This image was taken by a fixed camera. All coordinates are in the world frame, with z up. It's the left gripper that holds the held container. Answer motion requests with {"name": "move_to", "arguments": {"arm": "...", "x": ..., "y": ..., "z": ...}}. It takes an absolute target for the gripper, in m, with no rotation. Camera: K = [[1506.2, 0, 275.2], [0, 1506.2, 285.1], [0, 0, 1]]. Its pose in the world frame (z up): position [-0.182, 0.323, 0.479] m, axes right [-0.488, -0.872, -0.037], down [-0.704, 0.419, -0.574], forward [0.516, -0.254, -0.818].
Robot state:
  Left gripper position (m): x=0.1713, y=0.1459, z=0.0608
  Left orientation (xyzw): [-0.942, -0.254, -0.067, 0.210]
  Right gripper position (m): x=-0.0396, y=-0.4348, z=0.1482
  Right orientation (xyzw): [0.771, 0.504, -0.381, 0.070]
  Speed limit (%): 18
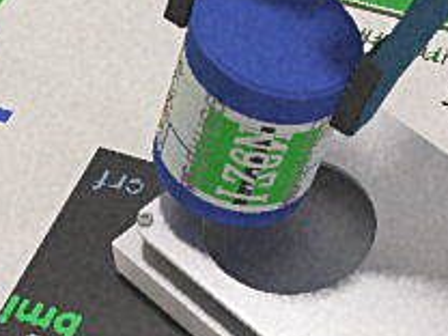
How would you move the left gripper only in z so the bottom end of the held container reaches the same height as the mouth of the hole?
{"name": "move_to", "arguments": {"arm": "left", "x": 0.1713, "y": 0.1459, "z": 0.0497}}
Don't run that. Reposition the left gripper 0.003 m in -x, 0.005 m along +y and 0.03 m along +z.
{"name": "move_to", "arguments": {"arm": "left", "x": 0.1683, "y": 0.1509, "z": 0.0908}}
